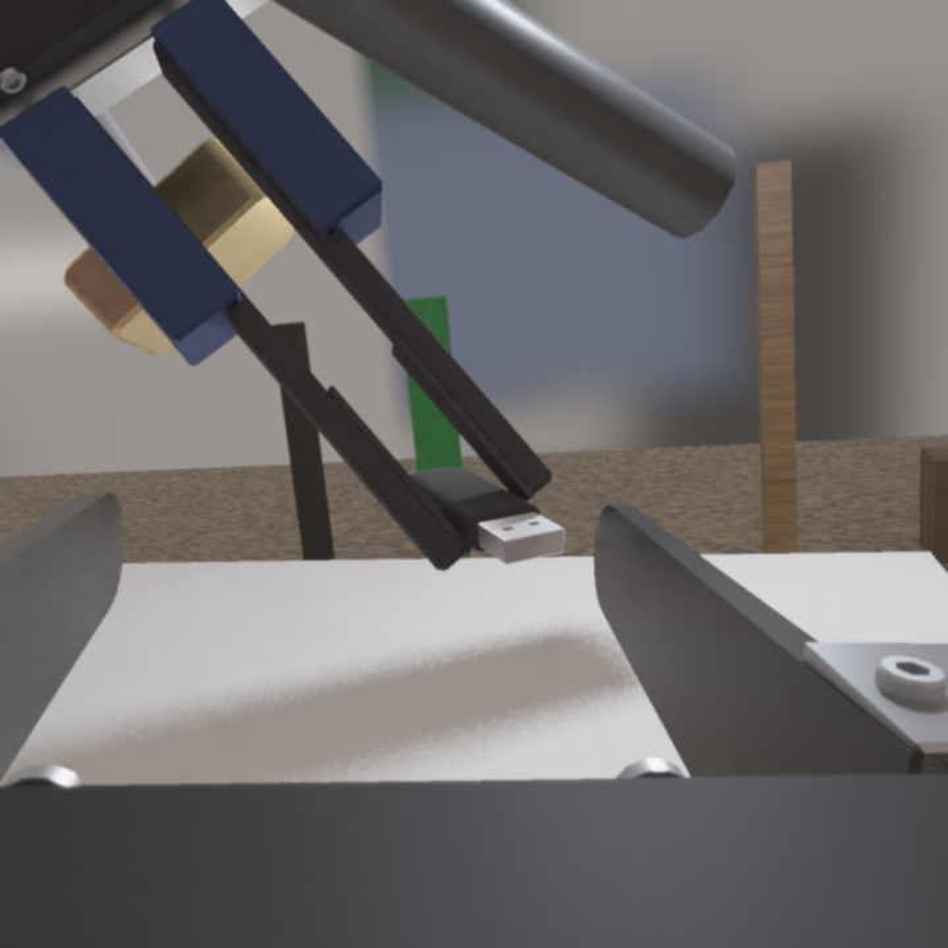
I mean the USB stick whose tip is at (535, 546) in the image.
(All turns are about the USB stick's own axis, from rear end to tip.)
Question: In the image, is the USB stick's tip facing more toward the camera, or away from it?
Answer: Toward

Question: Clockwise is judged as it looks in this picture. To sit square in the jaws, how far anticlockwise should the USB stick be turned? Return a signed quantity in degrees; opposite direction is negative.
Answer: 31
